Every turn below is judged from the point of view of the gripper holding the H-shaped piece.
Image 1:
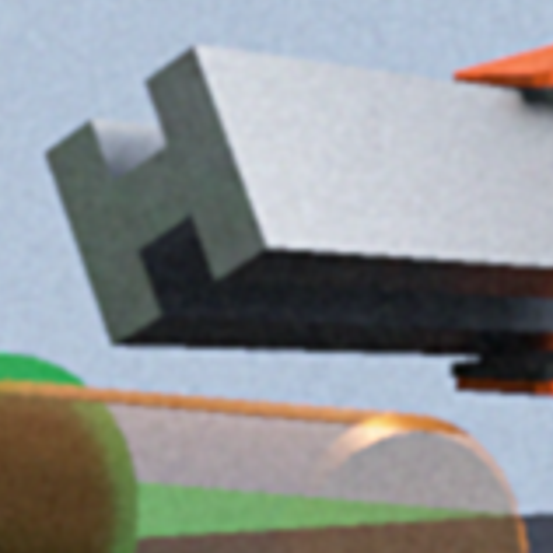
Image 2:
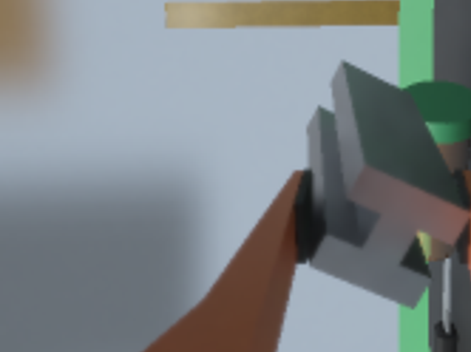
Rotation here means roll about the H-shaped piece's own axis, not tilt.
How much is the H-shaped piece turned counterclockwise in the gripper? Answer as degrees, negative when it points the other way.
-28.1
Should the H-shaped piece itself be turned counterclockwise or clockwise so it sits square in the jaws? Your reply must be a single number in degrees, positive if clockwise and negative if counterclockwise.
-28.1
